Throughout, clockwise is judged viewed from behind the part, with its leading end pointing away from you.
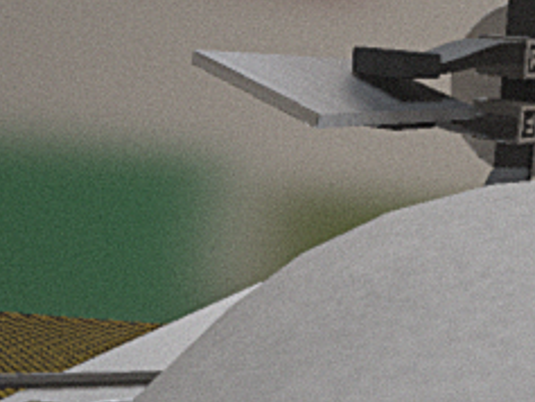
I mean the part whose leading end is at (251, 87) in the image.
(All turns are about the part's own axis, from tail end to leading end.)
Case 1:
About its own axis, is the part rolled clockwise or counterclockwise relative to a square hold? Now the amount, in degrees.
Counterclockwise, 14°

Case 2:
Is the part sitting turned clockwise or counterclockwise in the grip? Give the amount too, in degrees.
Counterclockwise, 14°
